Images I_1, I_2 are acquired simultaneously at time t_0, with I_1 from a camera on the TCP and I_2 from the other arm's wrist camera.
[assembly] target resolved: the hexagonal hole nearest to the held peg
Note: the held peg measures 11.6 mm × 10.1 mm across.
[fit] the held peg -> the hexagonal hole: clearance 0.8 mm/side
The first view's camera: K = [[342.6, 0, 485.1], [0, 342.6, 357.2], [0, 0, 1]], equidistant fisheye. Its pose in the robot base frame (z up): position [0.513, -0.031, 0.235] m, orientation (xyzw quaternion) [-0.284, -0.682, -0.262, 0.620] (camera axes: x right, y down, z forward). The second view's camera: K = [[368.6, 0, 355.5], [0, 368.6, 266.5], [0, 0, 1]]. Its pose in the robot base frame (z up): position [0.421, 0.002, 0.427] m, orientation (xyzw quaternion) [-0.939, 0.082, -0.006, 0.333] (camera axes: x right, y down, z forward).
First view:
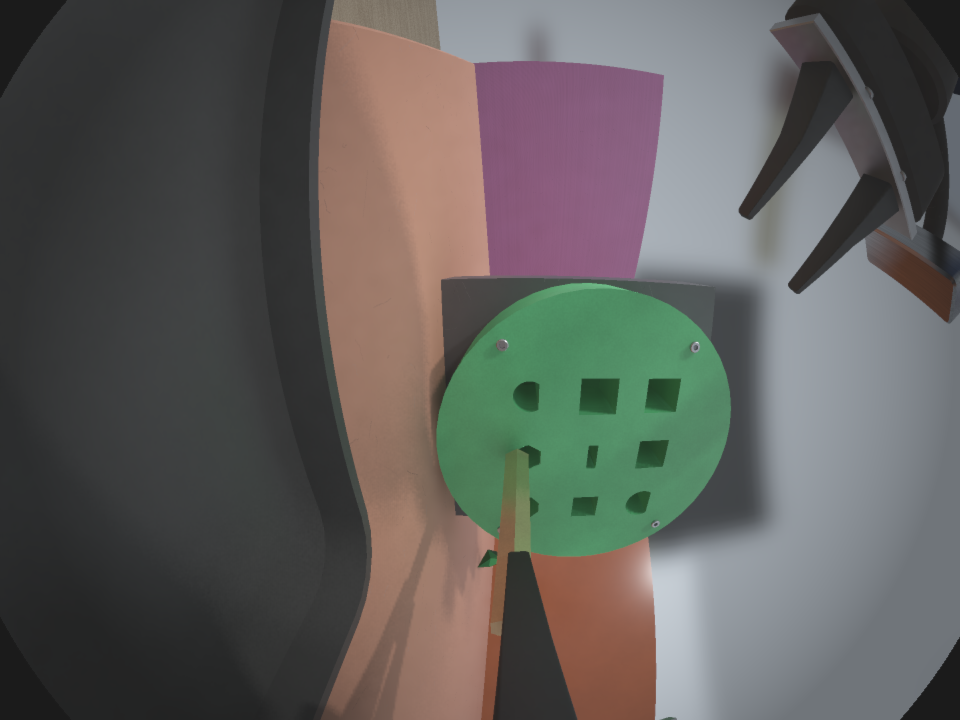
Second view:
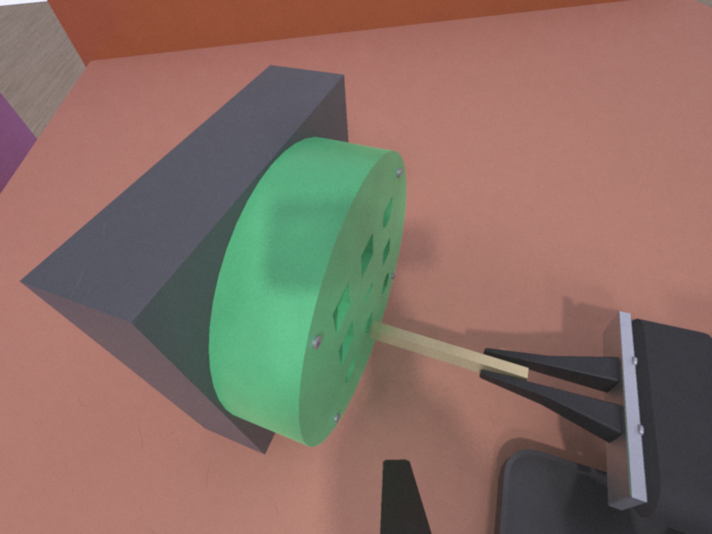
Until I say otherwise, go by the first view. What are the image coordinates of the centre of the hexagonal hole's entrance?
[527, 457]

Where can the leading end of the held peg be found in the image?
[516, 459]

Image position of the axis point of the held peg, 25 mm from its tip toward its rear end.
[516, 493]

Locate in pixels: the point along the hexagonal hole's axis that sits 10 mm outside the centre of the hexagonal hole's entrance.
[527, 469]

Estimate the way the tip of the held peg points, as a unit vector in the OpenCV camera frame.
[0.09, -0.27, 0.96]

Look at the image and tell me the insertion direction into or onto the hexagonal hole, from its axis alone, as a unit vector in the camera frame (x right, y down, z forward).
[0.09, -0.27, 0.96]

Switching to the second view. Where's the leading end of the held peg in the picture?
[373, 329]

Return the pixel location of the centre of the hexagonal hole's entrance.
[369, 323]

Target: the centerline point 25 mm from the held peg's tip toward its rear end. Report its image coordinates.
[414, 342]

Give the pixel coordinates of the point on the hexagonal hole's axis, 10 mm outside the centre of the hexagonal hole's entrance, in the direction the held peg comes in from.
[385, 328]

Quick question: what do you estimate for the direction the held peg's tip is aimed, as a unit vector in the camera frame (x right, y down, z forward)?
[-0.93, -0.25, 0.25]

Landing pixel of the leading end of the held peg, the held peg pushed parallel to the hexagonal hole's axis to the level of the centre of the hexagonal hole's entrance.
[369, 328]

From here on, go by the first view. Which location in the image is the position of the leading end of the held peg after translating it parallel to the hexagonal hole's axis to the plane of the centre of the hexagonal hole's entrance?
[516, 456]

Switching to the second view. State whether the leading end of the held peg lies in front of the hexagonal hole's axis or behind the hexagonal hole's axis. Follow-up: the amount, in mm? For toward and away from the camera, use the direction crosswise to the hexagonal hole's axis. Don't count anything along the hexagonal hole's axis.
Behind, 4 mm

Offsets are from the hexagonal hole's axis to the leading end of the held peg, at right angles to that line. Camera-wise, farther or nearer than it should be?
Farther
